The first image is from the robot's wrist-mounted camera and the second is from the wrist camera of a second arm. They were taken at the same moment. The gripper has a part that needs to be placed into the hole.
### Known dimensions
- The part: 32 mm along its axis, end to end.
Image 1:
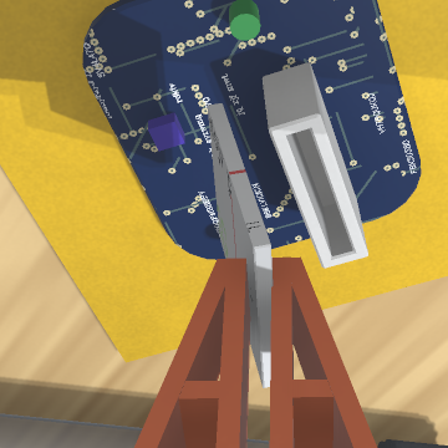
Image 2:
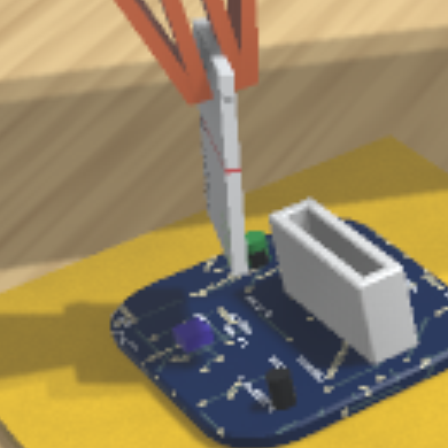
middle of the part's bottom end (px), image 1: (220, 173)
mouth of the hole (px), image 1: (321, 197)
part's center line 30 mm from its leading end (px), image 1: (263, 310)
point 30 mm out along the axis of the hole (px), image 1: (347, 344)
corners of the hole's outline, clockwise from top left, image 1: (286, 137), (309, 129), (353, 252), (332, 258)
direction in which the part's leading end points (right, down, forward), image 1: [-0.19, -0.62, 0.76]
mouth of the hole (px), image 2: (333, 239)
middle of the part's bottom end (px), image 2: (226, 241)
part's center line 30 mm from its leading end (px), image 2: (213, 57)
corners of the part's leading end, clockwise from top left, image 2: (206, 211), (220, 209), (247, 274), (233, 276)
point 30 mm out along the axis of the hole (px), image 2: (296, 63)
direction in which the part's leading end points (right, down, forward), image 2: [-0.03, 0.93, 0.38]
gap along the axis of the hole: 0.8 mm
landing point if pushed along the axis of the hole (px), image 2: (227, 246)
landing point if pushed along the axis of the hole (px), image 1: (220, 170)

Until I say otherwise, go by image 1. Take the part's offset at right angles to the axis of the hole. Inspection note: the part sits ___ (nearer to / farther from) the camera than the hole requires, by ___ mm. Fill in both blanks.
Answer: Nearer to, 7.6 mm

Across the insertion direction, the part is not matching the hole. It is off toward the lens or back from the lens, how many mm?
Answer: Toward the lens, 7.6 mm.

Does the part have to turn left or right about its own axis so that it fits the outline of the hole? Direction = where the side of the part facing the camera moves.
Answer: left

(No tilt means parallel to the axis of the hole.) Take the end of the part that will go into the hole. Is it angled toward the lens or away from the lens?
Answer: Away from the lens

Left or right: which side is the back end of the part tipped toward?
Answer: Right

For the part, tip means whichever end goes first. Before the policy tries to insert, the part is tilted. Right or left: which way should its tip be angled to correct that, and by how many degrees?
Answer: Right, 8.3 degrees

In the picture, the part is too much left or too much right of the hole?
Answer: Too much left

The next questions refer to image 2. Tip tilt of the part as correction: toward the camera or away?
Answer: As correction, the tip should be tilted 3.3° away from the camera.

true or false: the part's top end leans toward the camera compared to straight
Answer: false
